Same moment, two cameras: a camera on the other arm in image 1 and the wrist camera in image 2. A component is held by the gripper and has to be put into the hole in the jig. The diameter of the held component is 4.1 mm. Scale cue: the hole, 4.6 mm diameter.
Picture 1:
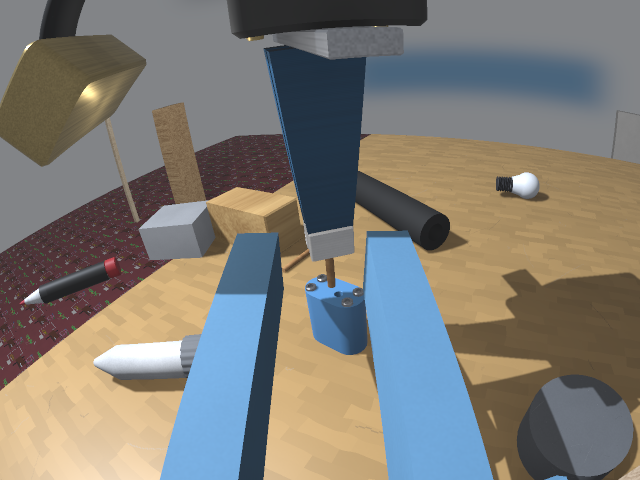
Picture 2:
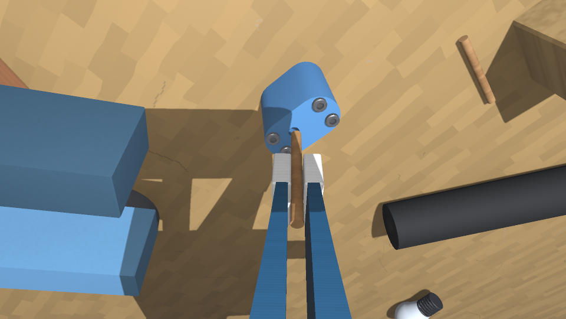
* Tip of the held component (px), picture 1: [331, 285]
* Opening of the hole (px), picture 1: [338, 293]
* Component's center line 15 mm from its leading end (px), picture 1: [329, 262]
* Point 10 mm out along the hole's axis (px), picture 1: [336, 278]
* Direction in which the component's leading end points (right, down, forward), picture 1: [0.09, 0.81, 0.59]
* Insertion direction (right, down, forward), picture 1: [0.12, 0.87, 0.48]
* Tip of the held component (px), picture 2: [296, 134]
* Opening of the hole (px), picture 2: [294, 132]
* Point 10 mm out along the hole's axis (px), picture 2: [297, 146]
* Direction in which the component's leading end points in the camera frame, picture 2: [0.02, -0.65, 0.76]
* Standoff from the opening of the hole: 6.4 mm
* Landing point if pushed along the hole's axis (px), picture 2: [294, 125]
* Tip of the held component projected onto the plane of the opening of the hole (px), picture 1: [332, 295]
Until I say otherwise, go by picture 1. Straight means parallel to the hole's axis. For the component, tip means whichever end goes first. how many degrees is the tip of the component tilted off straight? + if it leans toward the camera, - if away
-7°
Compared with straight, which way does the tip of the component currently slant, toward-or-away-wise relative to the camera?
Away from the camera
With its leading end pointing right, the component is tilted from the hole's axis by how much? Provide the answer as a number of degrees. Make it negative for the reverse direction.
-1
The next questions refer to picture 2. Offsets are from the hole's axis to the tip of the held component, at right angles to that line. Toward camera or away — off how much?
3.0 mm toward the camera.
